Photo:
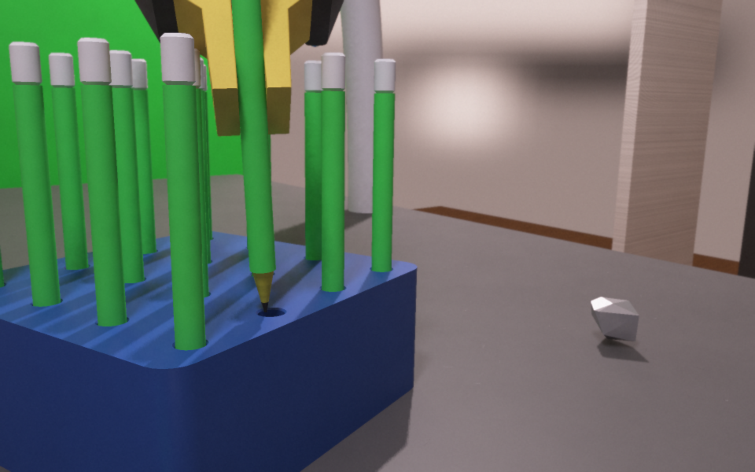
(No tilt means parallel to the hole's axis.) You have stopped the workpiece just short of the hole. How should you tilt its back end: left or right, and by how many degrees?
Right, 2°

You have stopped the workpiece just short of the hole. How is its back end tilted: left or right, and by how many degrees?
Left, 2°

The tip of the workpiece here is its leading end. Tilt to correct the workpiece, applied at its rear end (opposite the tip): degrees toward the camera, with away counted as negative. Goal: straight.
-2°

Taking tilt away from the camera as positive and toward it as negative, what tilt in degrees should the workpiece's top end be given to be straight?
+2°

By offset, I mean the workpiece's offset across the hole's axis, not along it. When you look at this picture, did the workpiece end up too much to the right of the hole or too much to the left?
left

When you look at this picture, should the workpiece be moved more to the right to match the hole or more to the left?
right
